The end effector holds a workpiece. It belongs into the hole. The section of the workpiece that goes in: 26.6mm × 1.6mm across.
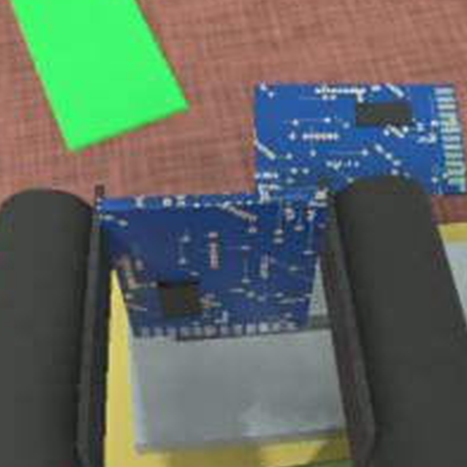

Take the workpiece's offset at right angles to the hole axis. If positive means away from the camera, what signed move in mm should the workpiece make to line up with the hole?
+3.4 mm

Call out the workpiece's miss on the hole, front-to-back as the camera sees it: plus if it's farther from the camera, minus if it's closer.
-3.4 mm

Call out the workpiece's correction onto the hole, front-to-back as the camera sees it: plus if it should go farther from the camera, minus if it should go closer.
+3.4 mm

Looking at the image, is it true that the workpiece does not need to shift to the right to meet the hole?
No

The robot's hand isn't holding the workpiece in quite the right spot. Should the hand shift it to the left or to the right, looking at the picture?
It should shift it to the right.

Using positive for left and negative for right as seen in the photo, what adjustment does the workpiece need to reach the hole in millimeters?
-6.2 mm

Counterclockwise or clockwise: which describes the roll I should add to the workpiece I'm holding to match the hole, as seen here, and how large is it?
Counterclockwise, 2°.

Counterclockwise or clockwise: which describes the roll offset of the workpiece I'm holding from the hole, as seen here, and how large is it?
Clockwise, 2°.

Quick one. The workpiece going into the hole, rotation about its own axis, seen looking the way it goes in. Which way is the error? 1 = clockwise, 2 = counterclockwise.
1
